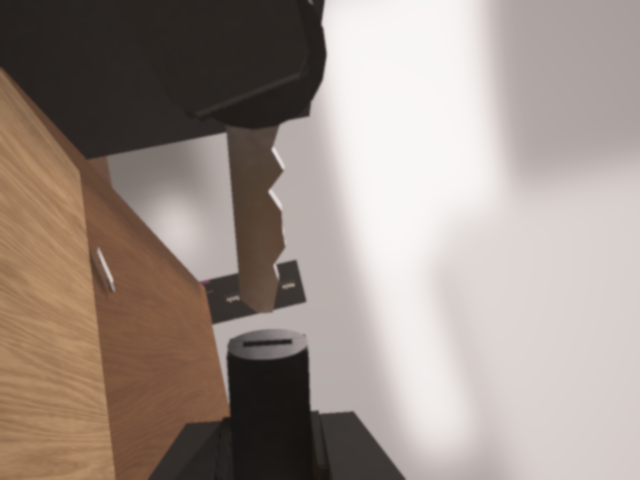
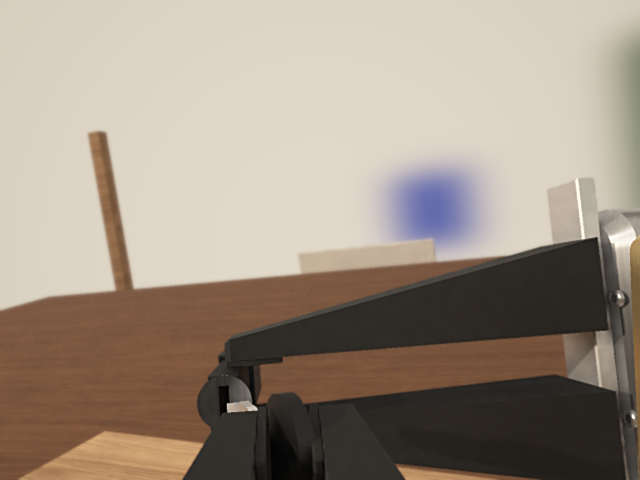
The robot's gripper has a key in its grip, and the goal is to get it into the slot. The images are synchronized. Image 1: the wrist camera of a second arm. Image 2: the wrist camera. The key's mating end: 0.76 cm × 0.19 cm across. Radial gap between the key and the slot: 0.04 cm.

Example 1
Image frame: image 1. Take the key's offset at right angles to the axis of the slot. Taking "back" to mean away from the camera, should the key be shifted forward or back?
back
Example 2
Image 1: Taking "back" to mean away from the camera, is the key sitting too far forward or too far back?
too far forward
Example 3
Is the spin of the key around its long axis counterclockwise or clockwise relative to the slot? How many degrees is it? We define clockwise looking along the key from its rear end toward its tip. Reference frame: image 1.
1° clockwise
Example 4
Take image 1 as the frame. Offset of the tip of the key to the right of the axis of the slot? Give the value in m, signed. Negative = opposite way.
-0.0001
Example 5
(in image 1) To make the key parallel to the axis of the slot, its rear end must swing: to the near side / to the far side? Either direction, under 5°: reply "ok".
Far side
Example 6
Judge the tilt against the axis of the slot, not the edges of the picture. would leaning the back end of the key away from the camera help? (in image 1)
yes
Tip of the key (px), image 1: (265, 309)
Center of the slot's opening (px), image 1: (267, 343)
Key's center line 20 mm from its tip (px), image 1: (259, 198)
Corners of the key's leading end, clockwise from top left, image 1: (258, 306), (272, 305), (272, 313), (258, 313)
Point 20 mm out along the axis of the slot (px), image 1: (262, 226)
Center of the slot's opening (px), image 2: (224, 402)
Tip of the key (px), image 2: (231, 407)
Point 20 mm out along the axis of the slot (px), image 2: (213, 422)
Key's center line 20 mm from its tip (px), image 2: (255, 425)
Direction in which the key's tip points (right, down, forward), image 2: [-0.39, 0.10, 0.91]
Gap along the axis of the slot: 0.0067 m
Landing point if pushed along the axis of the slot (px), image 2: (233, 402)
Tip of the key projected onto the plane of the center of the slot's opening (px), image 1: (267, 348)
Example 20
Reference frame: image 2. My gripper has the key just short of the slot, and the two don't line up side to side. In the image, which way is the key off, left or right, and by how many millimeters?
Right, 2.3 mm
